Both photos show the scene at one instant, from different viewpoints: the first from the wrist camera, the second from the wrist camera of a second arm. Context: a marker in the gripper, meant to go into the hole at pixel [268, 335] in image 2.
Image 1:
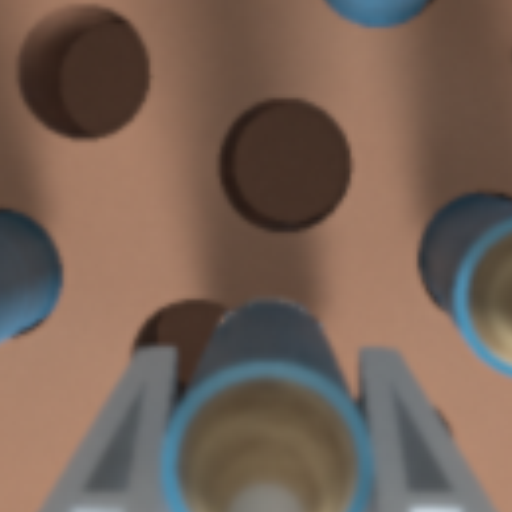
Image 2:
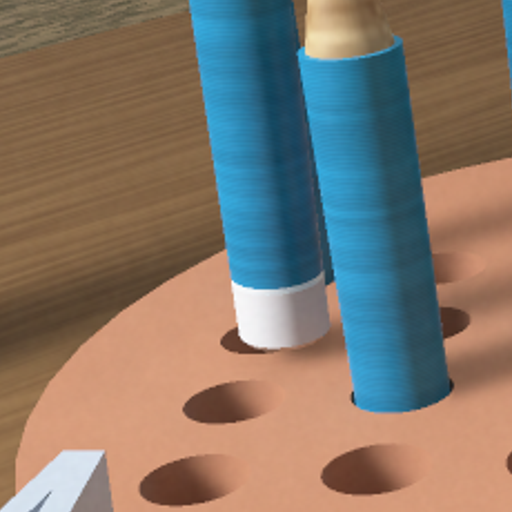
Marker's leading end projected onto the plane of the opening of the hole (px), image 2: (288, 351)
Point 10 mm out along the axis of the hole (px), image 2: (257, 279)
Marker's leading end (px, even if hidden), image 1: (269, 357)
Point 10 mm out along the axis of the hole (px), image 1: (187, 375)
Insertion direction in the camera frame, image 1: [0.04, -0.17, 0.98]
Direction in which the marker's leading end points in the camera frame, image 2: [0.04, 0.86, 0.51]
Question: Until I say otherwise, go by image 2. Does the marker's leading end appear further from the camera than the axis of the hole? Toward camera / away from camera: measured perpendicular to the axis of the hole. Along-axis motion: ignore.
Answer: No
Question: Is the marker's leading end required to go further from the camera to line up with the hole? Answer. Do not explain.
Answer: Yes
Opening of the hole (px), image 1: (194, 364)
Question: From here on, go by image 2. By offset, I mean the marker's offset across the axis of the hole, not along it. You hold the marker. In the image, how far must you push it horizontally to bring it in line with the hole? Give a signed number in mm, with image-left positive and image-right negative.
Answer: +2.9 mm
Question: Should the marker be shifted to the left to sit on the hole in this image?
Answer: Yes
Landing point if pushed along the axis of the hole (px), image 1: (270, 354)
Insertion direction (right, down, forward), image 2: [0.09, 0.87, 0.49]
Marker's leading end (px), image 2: (285, 334)
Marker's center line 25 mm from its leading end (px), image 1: (269, 378)
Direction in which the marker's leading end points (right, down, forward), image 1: [0.00, -0.14, 0.99]
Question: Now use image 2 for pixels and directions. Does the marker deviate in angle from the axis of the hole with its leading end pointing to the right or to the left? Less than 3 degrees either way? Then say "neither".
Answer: neither
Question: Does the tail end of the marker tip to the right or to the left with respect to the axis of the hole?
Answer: Right
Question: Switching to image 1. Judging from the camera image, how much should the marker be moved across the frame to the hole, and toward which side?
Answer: 9.4 mm toward the left
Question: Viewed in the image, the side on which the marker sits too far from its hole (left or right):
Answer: Right
